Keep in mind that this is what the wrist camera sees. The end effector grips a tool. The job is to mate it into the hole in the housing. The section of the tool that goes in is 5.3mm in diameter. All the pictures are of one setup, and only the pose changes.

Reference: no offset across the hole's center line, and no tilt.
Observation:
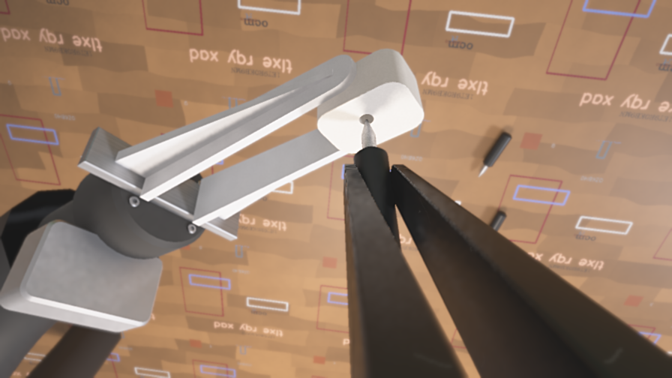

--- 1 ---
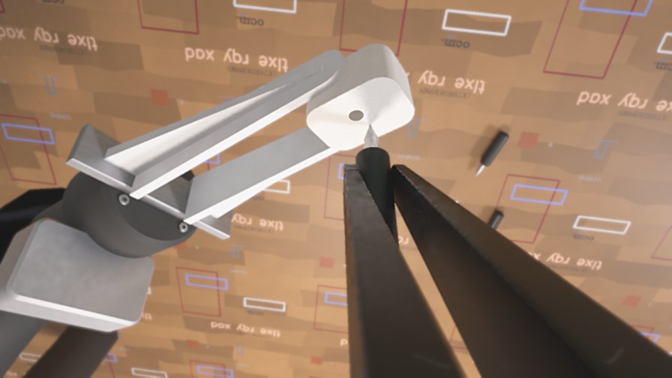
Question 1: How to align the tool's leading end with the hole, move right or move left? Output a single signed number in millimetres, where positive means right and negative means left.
-4.7

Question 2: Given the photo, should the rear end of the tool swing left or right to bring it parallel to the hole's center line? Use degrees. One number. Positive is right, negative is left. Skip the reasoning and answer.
2

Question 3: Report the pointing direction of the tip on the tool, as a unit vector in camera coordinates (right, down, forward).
[0.01, -0.76, 0.65]

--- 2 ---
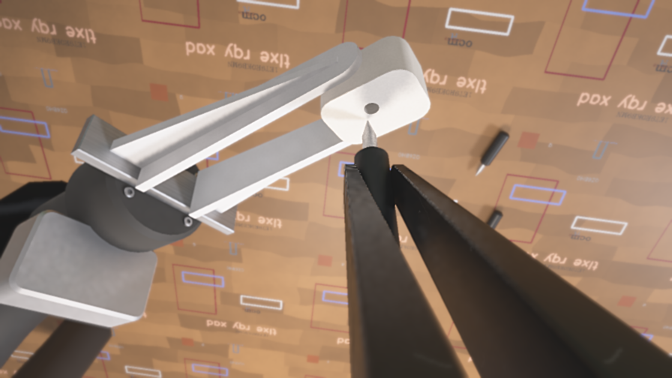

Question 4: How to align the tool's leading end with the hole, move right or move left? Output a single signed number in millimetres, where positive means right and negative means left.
1.9

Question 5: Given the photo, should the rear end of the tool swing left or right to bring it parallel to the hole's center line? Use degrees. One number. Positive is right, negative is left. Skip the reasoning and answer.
1

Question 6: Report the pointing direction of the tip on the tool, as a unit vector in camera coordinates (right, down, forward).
[-0.02, -0.81, 0.59]

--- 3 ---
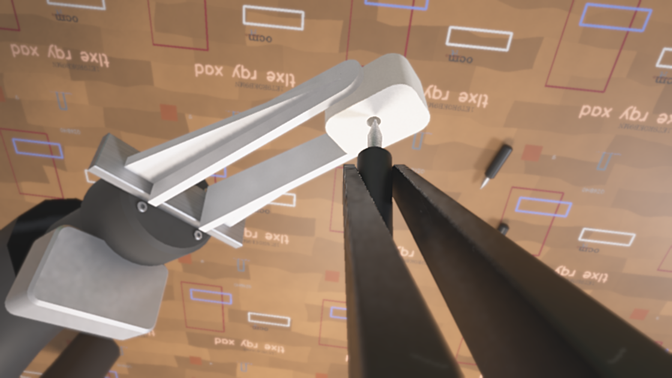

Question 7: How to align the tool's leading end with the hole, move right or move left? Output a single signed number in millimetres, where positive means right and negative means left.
-0.6

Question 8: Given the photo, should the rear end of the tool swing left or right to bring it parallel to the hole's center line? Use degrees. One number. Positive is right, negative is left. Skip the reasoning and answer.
7

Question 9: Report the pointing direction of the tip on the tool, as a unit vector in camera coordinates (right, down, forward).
[0.07, -0.82, 0.56]

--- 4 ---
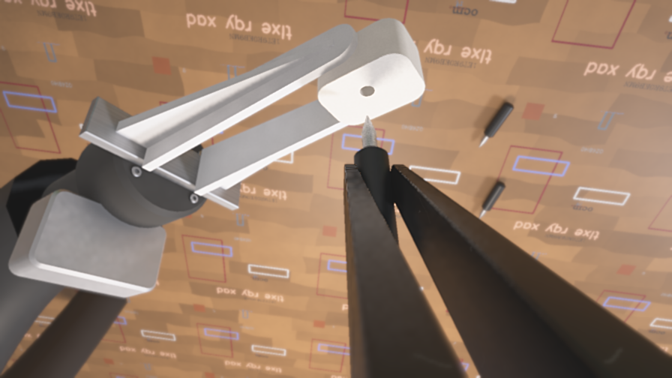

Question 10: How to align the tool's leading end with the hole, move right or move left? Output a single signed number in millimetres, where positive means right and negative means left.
0.8

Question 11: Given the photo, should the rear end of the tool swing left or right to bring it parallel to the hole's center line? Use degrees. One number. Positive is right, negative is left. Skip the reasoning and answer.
0

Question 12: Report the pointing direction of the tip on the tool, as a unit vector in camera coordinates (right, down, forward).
[-0.03, -0.87, 0.50]

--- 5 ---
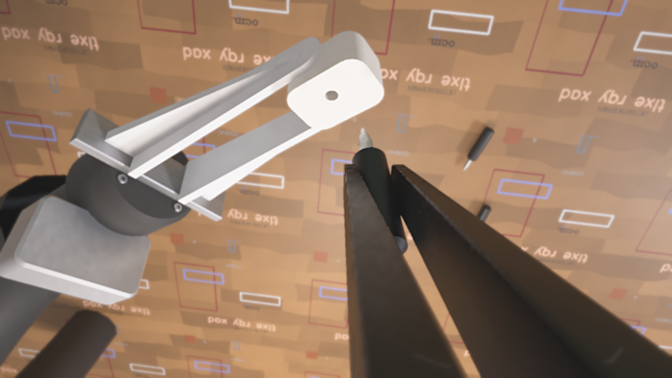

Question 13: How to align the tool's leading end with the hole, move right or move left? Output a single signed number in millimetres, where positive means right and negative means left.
-11.1

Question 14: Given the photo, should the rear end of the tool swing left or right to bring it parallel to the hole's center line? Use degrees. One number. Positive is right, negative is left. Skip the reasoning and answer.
-3

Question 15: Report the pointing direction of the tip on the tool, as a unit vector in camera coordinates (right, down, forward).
[-0.07, -0.72, 0.69]

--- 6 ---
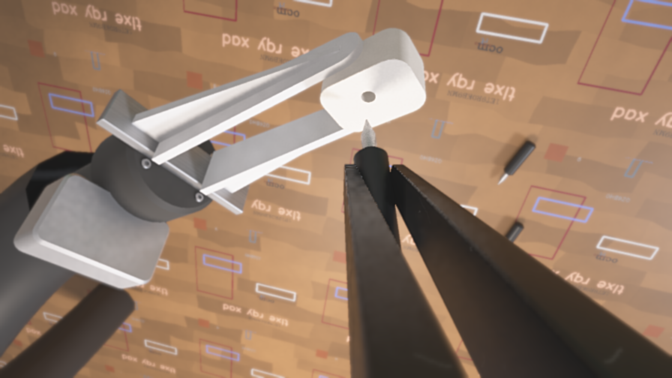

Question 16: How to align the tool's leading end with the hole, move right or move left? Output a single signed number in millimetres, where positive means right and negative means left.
0.3

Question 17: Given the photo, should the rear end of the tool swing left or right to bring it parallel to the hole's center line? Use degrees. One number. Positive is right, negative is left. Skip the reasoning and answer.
-7

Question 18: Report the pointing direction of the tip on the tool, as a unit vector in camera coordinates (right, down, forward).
[-0.04, -0.82, 0.57]

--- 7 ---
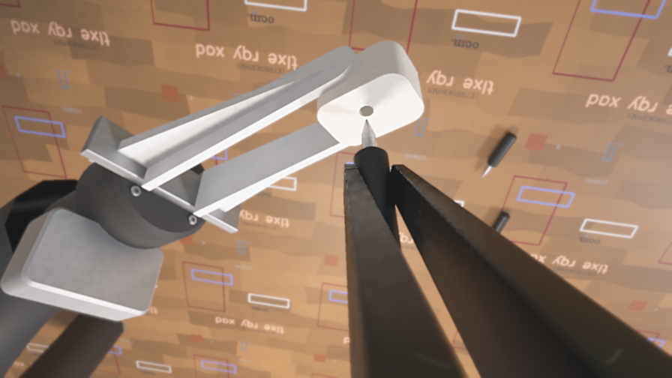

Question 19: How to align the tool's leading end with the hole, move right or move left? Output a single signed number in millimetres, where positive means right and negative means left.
0.2

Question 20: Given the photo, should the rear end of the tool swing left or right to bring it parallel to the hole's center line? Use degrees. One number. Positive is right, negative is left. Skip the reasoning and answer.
-1

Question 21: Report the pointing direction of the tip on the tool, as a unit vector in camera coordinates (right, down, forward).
[-0.04, -0.82, 0.57]
